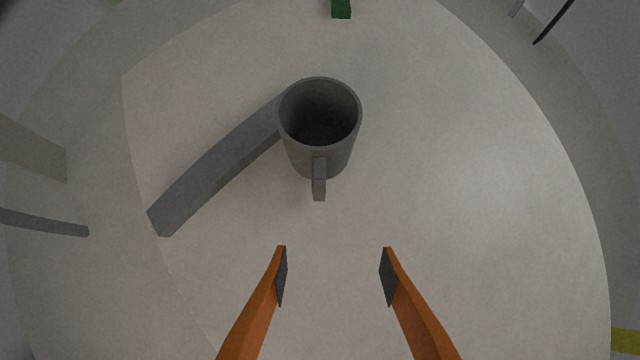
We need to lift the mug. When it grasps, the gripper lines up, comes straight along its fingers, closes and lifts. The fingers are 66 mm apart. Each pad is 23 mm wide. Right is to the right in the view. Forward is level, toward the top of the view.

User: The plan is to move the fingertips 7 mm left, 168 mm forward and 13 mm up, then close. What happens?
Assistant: The fingers miss it, and close on air.

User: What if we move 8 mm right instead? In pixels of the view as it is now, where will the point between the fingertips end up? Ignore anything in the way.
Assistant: [345, 259]

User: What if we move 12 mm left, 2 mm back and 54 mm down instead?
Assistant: [318, 257]
